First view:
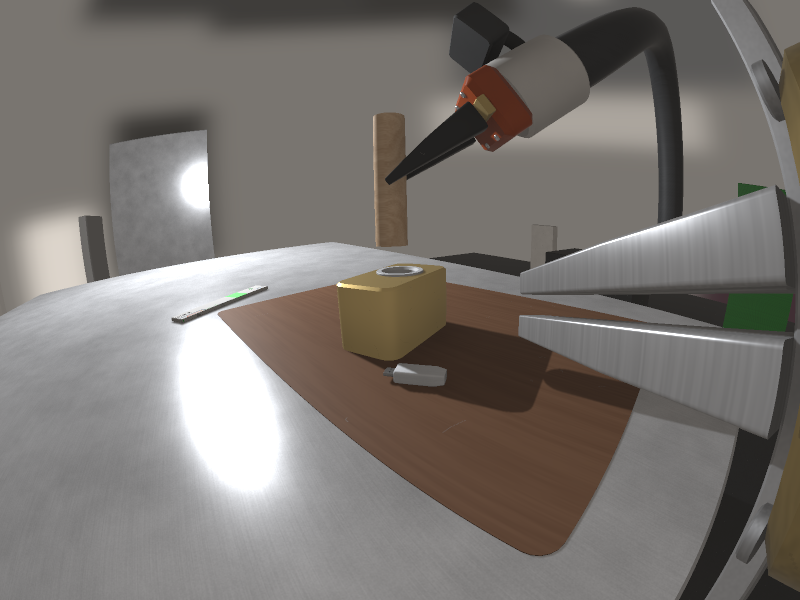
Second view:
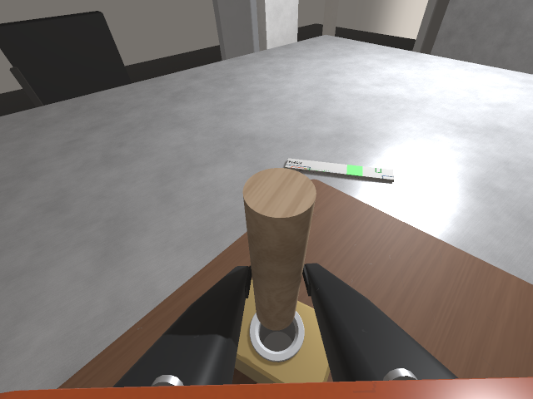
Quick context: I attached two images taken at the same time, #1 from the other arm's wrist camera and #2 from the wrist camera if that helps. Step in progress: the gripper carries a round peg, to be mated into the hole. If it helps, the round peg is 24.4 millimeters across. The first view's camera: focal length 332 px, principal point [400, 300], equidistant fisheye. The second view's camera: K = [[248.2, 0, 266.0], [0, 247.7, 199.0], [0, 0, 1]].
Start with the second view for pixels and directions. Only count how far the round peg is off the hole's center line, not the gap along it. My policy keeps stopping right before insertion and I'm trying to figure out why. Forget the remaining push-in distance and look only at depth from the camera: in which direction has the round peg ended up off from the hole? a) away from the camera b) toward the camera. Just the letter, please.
a

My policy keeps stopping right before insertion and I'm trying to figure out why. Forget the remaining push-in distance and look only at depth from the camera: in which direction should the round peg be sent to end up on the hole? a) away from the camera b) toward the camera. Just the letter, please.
b

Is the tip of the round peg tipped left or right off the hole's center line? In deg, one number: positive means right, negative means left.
-2

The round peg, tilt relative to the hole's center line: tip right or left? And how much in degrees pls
2 deg left
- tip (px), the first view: [391, 245]
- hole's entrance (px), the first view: [399, 269]
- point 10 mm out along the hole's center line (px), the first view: [399, 257]
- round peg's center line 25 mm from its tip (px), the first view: [390, 212]
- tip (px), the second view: [275, 309]
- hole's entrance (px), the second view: [276, 329]
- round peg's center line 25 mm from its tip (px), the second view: [276, 291]
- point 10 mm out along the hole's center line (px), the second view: [276, 323]
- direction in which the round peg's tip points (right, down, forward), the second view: [0.01, 0.71, 0.71]
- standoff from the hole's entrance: 19.2 mm
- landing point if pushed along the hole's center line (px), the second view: [276, 320]
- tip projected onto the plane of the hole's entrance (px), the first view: [392, 270]

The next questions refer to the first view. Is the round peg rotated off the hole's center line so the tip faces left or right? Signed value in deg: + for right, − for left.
-1
